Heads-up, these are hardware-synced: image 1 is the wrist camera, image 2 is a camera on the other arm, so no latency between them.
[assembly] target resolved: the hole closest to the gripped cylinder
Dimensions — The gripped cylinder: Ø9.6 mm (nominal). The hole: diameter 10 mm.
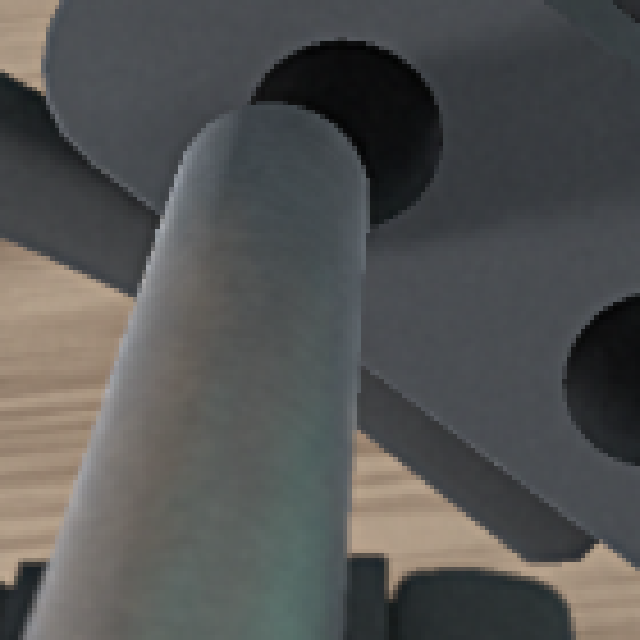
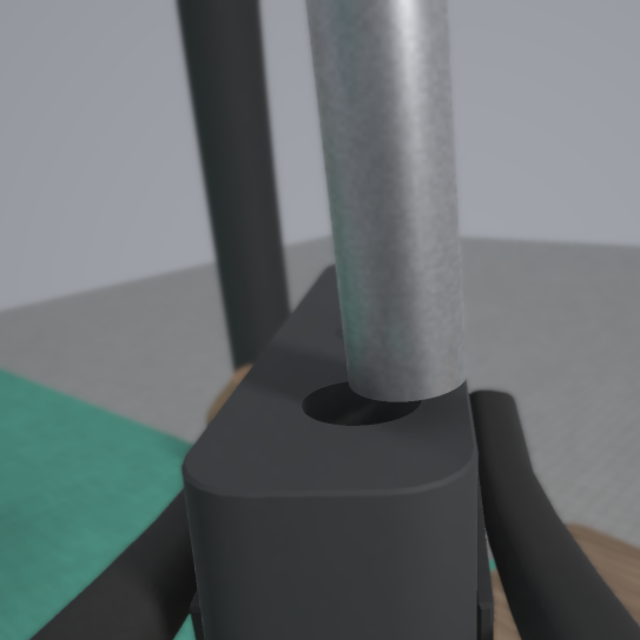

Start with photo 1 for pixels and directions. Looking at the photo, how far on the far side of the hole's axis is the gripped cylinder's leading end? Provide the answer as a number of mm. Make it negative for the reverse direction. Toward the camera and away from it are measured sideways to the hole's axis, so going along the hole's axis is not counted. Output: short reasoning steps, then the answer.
Photo 1: tip at (271,197), hole at (343,136)
Photo 2: tip at (407,376), hole at (361,401)
Let g be the gap along the axis, d the offset away from photo 1's camera, and s the offset to the right in photo 1
s ≈ -3.2 mm
In photo 1 it looks 3.2 mm out along the axis: 0.3 g + 0.95 d + 0.04 s = 3.2
In photo 2 it looks 1.8 mm out along the axis: 0.93 g + 0.17 d + 0.34 s = 1.8
Solving: g = 2.6 mm, d = 2.7 mm
=> 2.7
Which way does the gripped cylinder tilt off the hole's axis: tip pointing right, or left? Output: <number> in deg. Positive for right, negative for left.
1
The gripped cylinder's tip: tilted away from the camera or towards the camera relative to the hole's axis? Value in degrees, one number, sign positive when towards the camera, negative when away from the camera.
-4
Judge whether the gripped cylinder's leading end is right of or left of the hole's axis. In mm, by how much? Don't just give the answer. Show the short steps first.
Tip at (271,197), hole at (343,136)
Gap along the axis ≈ 2.6 mm
Pushed straight in, it lands at (274,180)
Its miss has a component of 64.2 px left
Scale that way ≈ 19.94 px/mm
Offset = 64.2 / 19.94 = 3.2 mm
=> Left, 3.2 mm
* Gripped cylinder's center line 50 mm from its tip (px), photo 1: (193,611)
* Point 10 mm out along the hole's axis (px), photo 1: (338,202)
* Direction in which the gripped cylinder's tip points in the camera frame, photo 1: [0.03, -0.33, 0.94]
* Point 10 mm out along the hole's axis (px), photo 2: (356,285)
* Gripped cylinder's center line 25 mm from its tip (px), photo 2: (380,43)
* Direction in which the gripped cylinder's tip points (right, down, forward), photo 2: [0.07, 0.94, 0.34]
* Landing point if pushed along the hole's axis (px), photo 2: (408,406)
